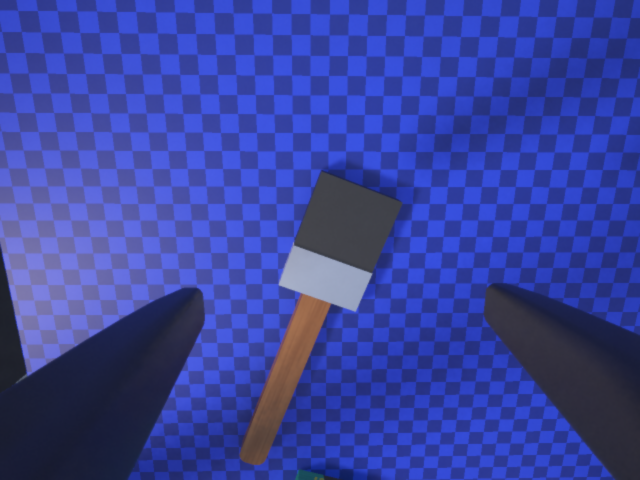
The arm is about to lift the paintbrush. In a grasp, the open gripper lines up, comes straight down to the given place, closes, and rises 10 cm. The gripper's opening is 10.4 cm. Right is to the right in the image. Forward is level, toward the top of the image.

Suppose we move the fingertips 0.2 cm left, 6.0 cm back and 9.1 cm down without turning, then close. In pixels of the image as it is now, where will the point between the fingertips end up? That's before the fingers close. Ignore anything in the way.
[328, 332]

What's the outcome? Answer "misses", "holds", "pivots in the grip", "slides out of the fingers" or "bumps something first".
holds

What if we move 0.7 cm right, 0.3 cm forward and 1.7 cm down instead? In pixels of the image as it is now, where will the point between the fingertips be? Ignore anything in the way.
[358, 280]

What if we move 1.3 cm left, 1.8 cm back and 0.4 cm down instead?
[309, 341]

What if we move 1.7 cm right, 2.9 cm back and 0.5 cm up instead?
[389, 380]

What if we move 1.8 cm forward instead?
[346, 256]
